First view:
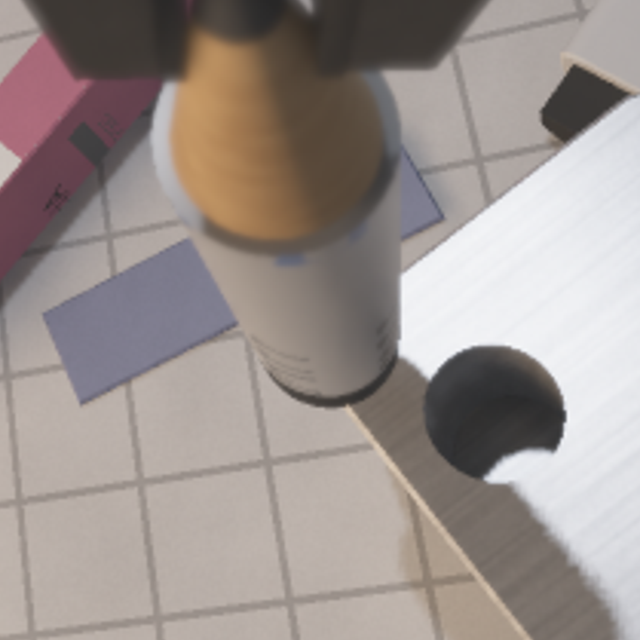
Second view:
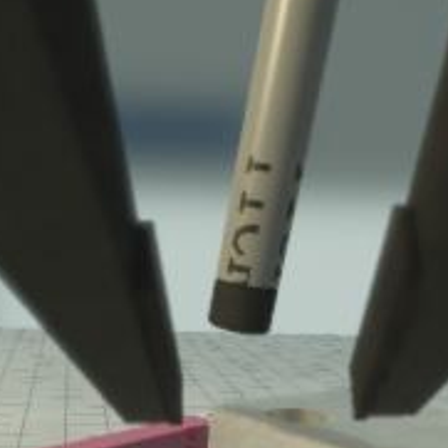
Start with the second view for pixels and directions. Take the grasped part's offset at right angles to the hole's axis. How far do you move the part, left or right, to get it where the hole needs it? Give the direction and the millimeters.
19.1 mm right
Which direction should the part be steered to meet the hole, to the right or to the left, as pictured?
It should be steered to the right.
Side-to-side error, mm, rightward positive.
-19.1 mm
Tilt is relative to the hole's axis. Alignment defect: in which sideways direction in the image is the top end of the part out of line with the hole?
Right
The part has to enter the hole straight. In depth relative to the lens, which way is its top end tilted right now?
Toward the lens
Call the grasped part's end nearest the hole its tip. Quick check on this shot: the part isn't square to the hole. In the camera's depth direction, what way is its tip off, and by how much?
Away from the camera, 3°
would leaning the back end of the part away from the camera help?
yes
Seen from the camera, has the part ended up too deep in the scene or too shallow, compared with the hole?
Too deep
